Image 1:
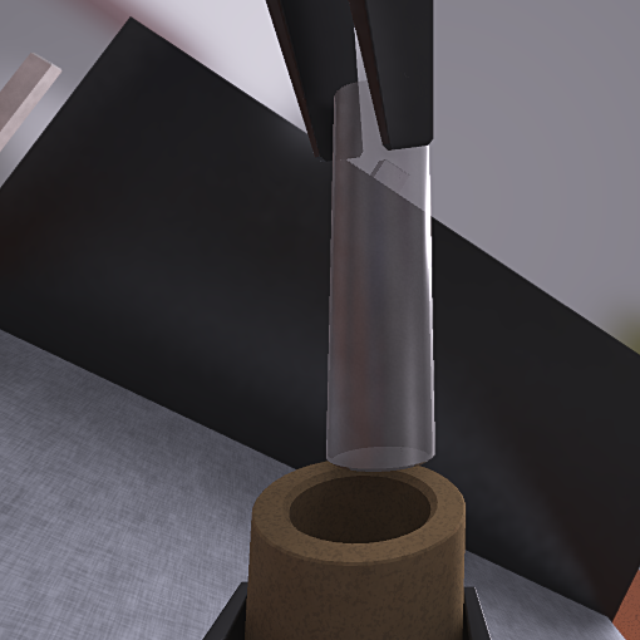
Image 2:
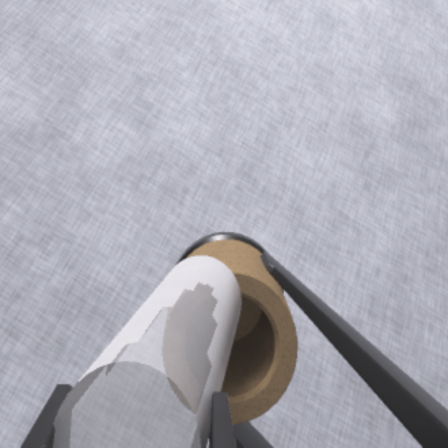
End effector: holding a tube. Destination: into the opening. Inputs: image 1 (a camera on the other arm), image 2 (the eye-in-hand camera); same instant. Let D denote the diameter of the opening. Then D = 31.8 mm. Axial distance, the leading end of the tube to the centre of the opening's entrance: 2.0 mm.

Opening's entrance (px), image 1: (361, 499)
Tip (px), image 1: (381, 457)
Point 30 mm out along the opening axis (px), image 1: (366, 365)
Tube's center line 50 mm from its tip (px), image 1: (381, 266)
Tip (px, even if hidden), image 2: (201, 299)
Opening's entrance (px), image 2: (230, 346)
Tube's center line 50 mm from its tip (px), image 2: (175, 351)
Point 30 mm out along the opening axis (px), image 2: (234, 390)
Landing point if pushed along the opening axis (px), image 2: (201, 297)
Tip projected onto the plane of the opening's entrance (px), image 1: (380, 465)
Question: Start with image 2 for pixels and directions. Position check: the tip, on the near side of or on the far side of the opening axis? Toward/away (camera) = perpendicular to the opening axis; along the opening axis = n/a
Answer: Near side
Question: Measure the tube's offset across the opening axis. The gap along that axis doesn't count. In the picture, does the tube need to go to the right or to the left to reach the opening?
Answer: It needs to go to the right.
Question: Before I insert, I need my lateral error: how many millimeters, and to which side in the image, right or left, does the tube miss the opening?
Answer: 9.5 mm, left
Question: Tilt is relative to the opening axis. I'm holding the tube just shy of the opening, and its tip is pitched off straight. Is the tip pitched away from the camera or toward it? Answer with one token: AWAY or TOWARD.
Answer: AWAY
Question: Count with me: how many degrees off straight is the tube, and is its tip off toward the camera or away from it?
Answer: 5 degrees, away from the camera.
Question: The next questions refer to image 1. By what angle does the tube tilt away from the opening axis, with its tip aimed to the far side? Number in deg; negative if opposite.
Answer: -8
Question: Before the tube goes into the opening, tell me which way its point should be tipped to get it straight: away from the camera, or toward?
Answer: Away
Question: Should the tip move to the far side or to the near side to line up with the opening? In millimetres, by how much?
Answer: Near side, 18.1 mm
